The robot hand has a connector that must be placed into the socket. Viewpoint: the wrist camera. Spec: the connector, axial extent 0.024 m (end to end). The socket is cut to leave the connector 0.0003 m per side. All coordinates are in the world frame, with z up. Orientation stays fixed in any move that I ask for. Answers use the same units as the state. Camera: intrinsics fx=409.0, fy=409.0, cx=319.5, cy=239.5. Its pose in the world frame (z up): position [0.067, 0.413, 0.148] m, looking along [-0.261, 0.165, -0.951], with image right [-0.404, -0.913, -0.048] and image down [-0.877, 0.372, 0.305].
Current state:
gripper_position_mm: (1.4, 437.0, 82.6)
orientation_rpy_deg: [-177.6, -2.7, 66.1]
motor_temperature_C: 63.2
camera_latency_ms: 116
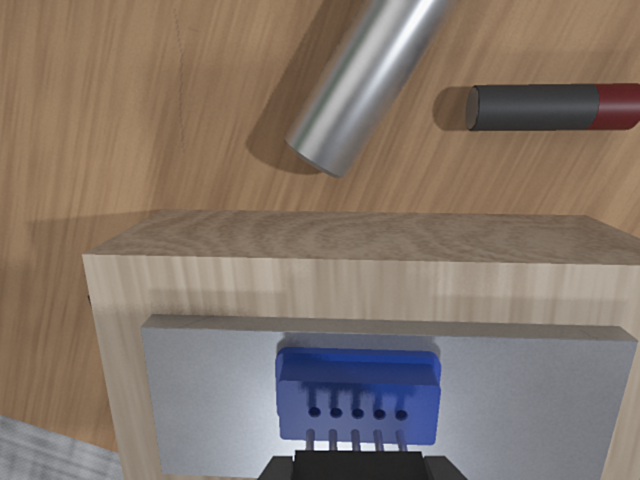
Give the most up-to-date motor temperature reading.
63.2 C

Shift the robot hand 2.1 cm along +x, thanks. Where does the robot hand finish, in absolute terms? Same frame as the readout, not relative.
(22.4, 437.0, 82.6)

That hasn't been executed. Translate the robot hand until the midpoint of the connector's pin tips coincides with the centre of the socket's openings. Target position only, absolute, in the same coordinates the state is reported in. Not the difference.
(3.2, 435.4, 79.2)
